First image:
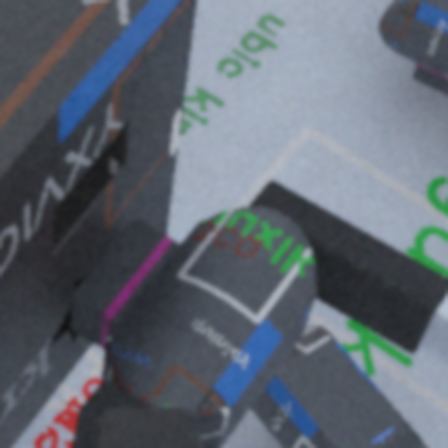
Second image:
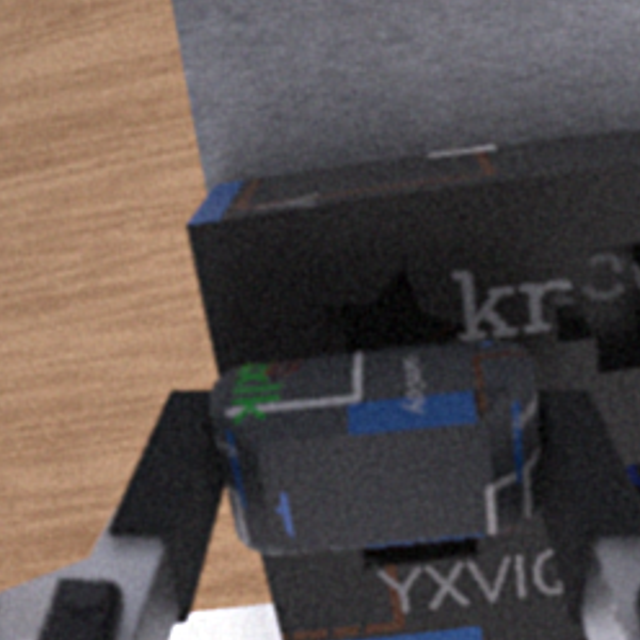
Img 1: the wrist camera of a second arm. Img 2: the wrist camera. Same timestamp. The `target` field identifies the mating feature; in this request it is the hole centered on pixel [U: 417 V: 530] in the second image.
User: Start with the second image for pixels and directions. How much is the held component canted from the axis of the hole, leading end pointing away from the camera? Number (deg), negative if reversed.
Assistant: 0
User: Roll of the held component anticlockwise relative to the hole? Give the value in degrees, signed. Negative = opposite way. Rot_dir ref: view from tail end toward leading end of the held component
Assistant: -2
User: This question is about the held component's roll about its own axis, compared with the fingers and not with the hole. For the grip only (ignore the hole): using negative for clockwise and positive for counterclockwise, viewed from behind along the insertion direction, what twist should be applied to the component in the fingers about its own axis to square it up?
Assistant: -6°
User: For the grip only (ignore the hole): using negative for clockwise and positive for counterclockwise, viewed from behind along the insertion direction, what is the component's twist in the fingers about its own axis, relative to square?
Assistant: 6°
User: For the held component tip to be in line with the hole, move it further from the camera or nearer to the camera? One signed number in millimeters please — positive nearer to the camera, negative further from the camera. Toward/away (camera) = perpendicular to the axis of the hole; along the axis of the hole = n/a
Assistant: -27.9
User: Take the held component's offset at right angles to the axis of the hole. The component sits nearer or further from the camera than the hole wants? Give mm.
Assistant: Nearer, 27.9 mm.
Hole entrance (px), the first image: [91, 188]
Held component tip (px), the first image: [101, 273]
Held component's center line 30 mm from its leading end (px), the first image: [254, 365]
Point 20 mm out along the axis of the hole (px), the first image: [203, 253]
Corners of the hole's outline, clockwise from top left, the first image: [128, 121], [125, 166], [54, 253], [54, 211]
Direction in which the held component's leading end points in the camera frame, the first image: [-0.81, -0.51, 0.29]
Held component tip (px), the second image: [378, 382]
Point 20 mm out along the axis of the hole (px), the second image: [422, 603]
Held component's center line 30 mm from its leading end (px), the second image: [378, 481]
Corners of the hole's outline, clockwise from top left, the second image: [354, 506], [471, 492], [478, 553], [365, 567]
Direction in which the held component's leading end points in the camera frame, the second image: [0.00, -0.39, 0.92]
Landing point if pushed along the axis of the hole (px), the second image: [378, 379]
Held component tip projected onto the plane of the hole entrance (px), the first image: [95, 269]
